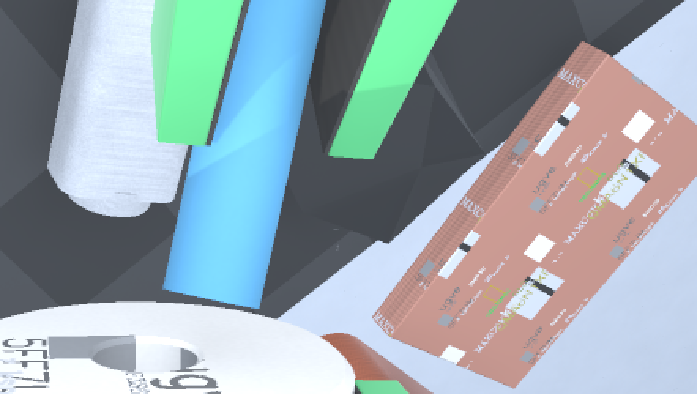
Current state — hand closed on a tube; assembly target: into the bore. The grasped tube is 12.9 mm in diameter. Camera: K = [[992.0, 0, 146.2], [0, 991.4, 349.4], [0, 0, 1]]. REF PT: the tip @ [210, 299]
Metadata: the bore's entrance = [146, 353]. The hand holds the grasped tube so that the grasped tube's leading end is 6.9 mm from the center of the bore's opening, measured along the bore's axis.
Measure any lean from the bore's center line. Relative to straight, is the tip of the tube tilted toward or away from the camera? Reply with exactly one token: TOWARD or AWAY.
TOWARD

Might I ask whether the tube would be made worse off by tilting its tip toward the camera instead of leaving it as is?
Yes

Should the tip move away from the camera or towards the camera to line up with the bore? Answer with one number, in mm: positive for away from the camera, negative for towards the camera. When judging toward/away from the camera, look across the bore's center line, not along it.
-3

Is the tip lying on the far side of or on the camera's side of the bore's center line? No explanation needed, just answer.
Far side

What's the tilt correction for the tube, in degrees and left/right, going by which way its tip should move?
10° right

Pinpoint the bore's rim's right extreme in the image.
[198, 355]

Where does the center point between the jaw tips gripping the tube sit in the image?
[258, 94]

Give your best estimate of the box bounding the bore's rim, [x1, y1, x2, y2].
[93, 337, 198, 370]

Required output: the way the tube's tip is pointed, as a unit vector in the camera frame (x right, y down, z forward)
[-0.21, 0.98, 0.07]

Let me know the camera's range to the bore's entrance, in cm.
13.0 cm

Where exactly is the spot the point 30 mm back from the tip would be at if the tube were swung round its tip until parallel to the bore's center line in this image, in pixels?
[219, 61]

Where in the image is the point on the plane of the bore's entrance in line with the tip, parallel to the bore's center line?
[208, 349]

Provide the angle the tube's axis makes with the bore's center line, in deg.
17°
